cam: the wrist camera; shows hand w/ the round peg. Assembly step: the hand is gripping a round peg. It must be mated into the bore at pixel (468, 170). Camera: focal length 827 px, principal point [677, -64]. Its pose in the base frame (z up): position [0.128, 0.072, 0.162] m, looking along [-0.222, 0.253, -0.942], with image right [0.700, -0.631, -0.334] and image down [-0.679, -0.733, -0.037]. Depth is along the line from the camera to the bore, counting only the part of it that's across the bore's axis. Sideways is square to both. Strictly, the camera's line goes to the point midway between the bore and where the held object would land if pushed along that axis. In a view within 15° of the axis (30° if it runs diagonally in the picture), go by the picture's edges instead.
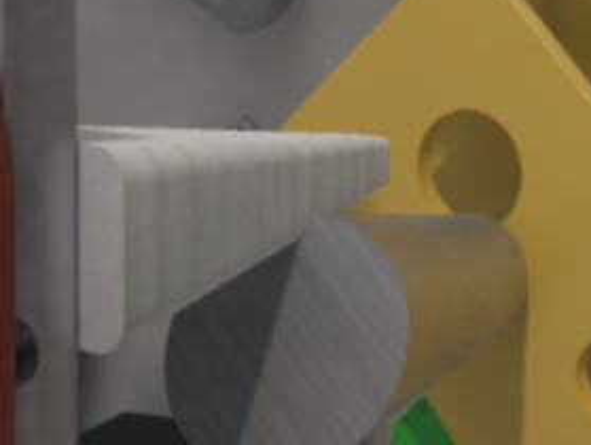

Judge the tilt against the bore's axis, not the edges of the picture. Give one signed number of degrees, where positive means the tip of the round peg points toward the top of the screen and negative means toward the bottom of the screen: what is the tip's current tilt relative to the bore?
-4.9
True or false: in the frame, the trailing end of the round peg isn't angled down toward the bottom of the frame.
True
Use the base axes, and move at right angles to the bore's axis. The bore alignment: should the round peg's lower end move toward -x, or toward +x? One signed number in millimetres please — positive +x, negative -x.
+10.1
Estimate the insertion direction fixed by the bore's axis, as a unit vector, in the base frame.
[0.00, 0.00, -1.00]
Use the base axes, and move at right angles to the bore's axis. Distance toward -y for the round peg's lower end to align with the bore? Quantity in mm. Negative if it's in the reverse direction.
-16.9
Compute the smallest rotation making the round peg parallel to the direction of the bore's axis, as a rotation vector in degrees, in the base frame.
[-1, -26, 0]
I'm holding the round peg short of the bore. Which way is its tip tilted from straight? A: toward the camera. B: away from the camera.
B
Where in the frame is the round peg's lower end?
[464, 280]
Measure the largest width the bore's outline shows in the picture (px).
125 px
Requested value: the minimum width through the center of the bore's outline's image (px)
104 px
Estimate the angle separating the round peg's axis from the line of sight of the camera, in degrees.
12.9 deg
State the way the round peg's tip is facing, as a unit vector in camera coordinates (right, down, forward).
[-0.02, 0.32, 0.95]
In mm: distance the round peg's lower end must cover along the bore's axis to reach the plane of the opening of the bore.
6.7 mm
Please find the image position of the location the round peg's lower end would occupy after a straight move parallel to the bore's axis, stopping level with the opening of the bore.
[483, 268]
